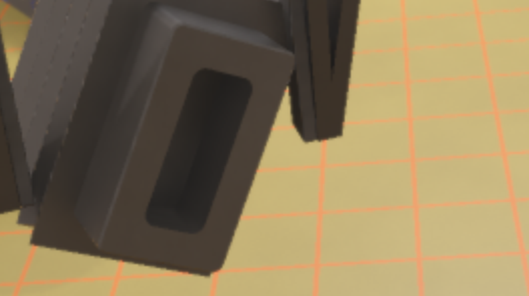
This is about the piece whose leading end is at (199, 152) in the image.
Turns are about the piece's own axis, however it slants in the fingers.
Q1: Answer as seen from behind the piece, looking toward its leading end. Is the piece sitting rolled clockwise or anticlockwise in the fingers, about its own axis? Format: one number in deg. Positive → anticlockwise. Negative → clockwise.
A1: 29
